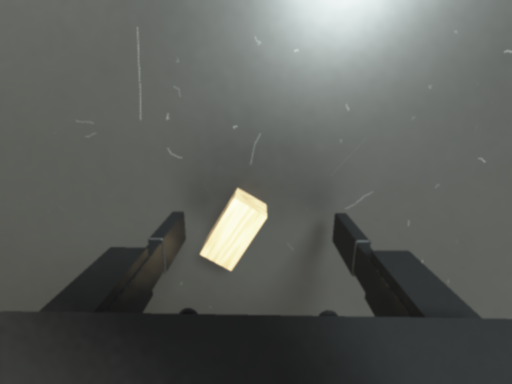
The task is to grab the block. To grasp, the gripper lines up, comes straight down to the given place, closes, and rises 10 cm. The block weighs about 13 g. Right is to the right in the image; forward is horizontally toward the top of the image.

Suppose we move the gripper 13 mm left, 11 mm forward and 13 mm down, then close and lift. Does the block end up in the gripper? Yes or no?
Yes
